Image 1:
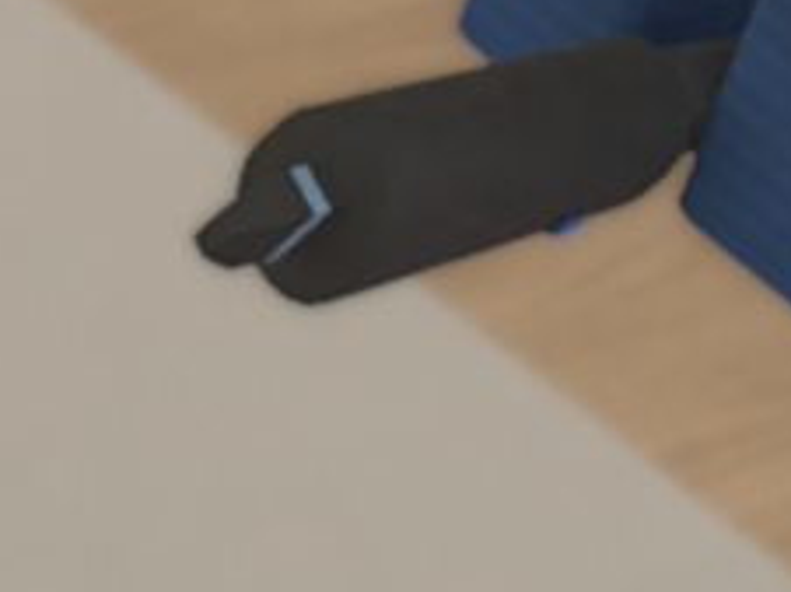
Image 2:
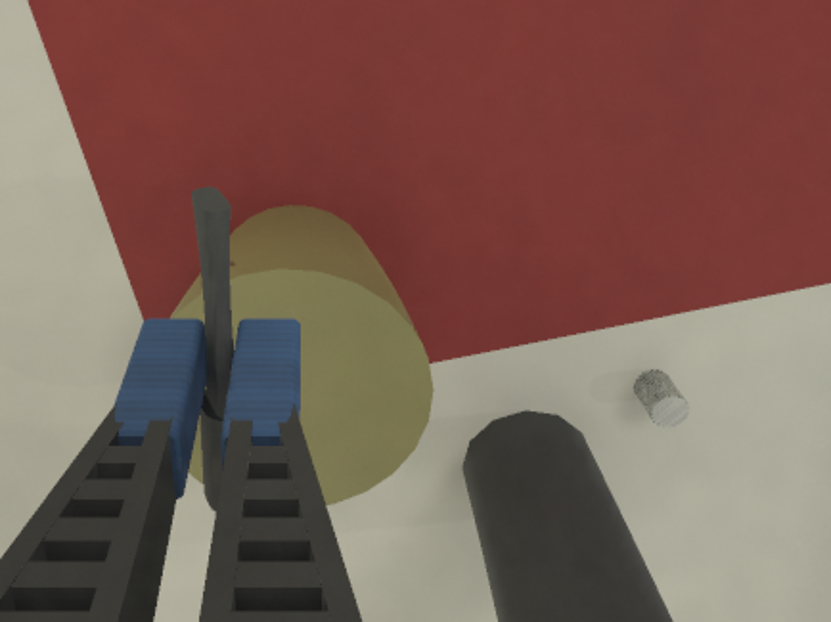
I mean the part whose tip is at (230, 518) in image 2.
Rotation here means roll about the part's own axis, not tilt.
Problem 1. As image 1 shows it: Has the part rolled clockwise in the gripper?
Yes
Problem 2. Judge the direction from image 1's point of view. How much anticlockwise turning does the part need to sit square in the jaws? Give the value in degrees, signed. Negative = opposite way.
25
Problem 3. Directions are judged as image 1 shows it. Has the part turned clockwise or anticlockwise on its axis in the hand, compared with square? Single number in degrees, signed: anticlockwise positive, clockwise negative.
-25
